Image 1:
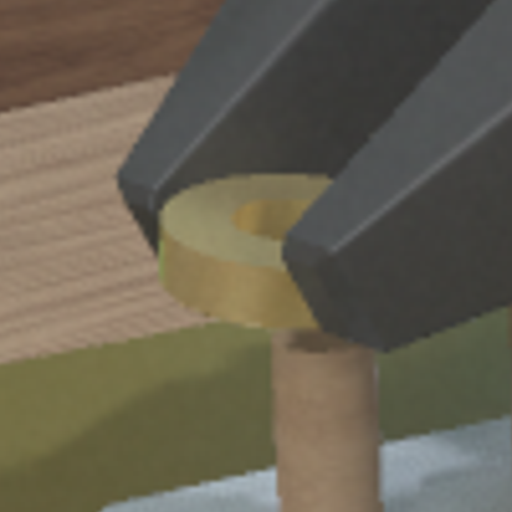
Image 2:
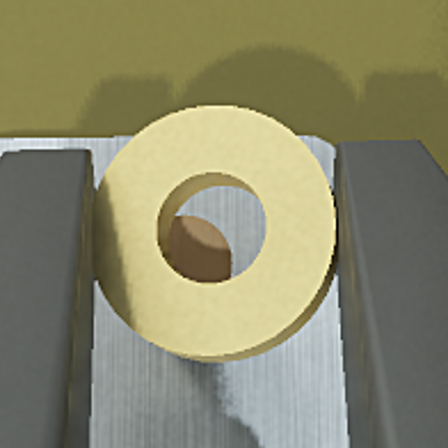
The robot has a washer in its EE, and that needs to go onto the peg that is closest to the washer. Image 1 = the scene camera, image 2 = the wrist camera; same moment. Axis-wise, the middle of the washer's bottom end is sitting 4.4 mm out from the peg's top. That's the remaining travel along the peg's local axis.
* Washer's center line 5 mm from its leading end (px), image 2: (212, 228)
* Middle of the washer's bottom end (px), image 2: (221, 238)
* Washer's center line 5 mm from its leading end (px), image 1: (287, 225)
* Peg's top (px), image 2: (183, 263)
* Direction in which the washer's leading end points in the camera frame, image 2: [0.10, 0.33, 0.94]
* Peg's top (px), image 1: (323, 337)
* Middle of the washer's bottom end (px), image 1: (285, 281)
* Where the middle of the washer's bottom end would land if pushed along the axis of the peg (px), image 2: (221, 247)
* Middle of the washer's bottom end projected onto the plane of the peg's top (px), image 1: (287, 331)
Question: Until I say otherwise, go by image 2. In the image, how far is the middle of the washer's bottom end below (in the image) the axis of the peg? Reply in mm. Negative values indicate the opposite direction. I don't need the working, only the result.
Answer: -1.5
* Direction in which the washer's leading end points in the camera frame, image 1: [0.00, 0.91, 0.41]
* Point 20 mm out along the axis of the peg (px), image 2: (177, 220)
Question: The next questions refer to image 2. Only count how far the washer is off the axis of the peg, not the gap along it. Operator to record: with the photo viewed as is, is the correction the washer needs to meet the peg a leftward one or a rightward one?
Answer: Leftward
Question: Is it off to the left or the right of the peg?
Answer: right
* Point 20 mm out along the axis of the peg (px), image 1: (313, 99)
